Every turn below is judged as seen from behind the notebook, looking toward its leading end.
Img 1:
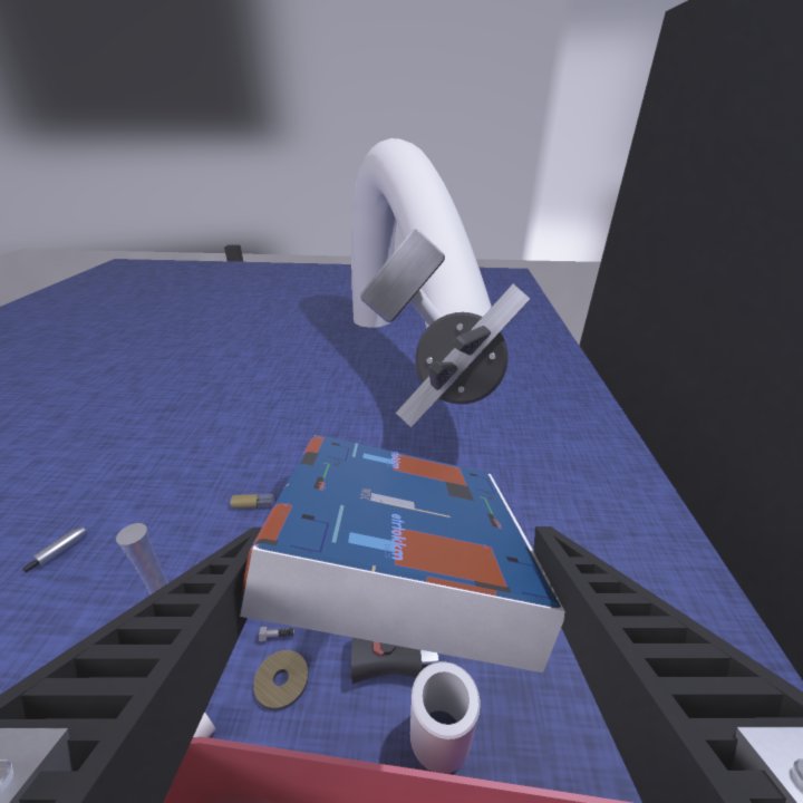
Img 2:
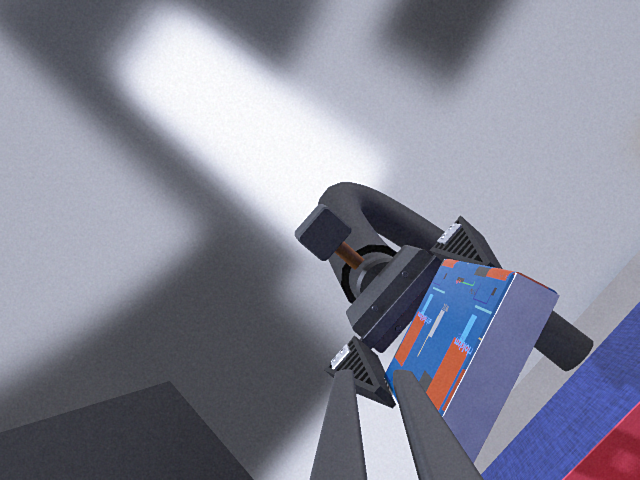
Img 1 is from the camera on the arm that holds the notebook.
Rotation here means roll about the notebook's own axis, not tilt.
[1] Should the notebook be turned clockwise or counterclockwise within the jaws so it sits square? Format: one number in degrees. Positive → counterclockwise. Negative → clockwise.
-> 14

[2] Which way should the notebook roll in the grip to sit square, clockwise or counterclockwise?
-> Counterclockwise
